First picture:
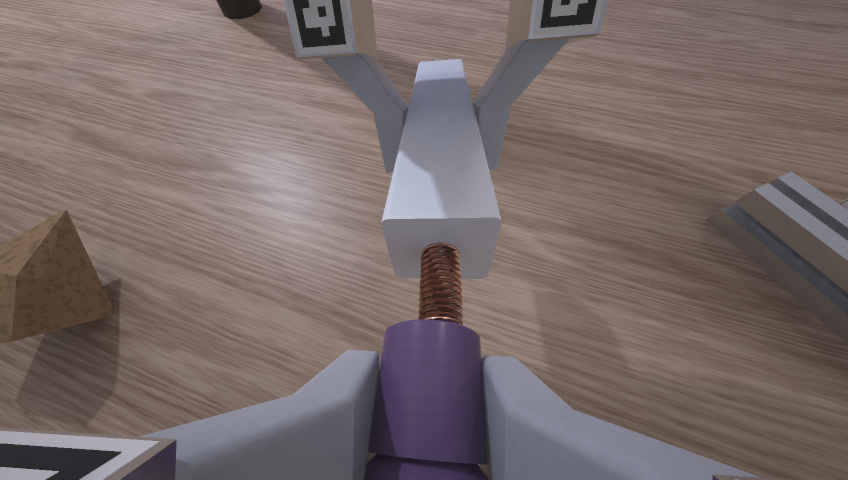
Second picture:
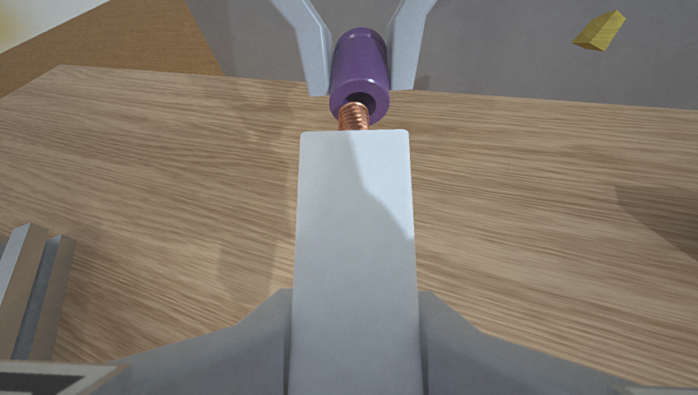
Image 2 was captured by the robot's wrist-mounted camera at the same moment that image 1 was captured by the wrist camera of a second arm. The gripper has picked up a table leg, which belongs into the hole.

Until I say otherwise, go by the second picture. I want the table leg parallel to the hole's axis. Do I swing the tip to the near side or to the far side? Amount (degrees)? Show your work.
Tip at (353, 113)
50 mm back along its center line: (354, 270)
If it were straight, that would be at (349, 269)
The difference has a component of 0.0 px to the far side
At about 0.68 px/mm, that's 0.0 / 0.68 = 0.0 mm
Its back end leans asin(0.0 / 50) = 0° that way
Answer: 0°
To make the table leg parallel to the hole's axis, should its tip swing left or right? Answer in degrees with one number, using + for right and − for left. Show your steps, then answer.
Tip at (353, 113)
50 mm back along its center line: (354, 270)
If it were straight, that would be at (349, 269)
The difference has a component of 5.0 px right
At about 4.22 px/mm, that's 5.0 / 4.22 = 1.2 mm
Its back end leans asin(1.2 / 50) = 1° that way, so its tip points left
Answer: 1
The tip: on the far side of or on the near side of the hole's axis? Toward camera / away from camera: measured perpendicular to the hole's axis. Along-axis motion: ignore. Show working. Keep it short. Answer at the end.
The second picture: tip at (353, 113), hole at (359, 106)
The first picture: tip at (440, 327), hole at (431, 336)
Let g be the gap along the axis, d the offset away from the second picture's camera, and s the offset to the right in the second picture
s ≈ -1.8 mm
In the second picture it looks 2.0 mm out along the axis: 0.67 g + 0.74 d + 0.01 s = 2.0
In the first picture it looks 1.9 mm out along the axis: 0.95 g - 0.31 d - 0.02 s = 1.9
Solving: g = 2.2 mm, d = 0.7 mm
Answer: far side
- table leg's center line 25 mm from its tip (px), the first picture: (440, 236)
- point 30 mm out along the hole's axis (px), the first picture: (436, 226)
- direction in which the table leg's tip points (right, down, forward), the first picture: [-0.06, 0.82, -0.57]
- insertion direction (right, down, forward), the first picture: [-0.08, 0.82, -0.57]
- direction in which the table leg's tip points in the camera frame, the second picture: [0.02, -0.91, 0.41]
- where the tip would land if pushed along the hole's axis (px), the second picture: (353, 108)
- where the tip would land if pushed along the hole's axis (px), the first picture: (440, 337)
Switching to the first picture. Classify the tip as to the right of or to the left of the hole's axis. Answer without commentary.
right
